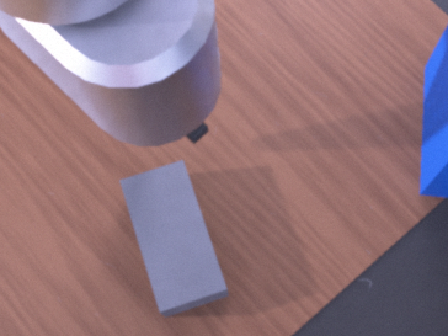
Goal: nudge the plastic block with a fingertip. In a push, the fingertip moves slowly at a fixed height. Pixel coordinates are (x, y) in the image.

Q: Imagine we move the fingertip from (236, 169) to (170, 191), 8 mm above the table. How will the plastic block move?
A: It slides, and turns counterclockwise by about 15° (seen from above).

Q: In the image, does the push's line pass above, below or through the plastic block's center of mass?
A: Above it

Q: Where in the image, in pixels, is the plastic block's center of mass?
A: (174, 238)
